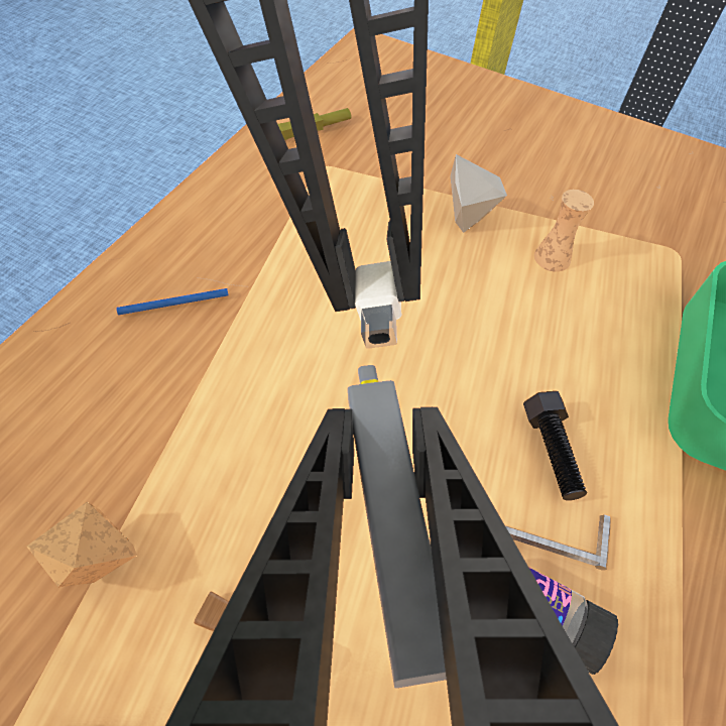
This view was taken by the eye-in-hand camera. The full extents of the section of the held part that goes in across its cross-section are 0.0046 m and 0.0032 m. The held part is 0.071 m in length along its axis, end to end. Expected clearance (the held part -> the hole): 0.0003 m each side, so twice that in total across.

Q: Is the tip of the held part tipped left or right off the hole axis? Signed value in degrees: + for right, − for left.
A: -9
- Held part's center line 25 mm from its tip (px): [383, 455]
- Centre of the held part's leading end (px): [366, 369]
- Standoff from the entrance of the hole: 8 mm
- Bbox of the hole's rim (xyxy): [368, 333, 389, 343]
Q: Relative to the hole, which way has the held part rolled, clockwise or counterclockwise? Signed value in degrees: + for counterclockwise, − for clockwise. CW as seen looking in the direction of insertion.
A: -11
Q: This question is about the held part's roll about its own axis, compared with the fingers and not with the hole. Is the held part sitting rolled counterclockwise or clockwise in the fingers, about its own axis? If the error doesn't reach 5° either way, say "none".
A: none
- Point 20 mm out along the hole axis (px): [380, 404]
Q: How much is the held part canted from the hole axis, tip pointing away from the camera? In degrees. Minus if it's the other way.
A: +2
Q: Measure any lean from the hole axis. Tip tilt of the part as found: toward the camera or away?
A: As found, the tip is tilted 2° away from the camera.
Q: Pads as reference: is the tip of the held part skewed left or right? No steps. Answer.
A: Left
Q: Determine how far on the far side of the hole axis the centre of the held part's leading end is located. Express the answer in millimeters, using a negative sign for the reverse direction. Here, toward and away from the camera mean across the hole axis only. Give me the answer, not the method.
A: +2
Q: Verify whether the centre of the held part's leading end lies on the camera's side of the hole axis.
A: No
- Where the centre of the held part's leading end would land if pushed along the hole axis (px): [366, 343]
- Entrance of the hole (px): [379, 338]
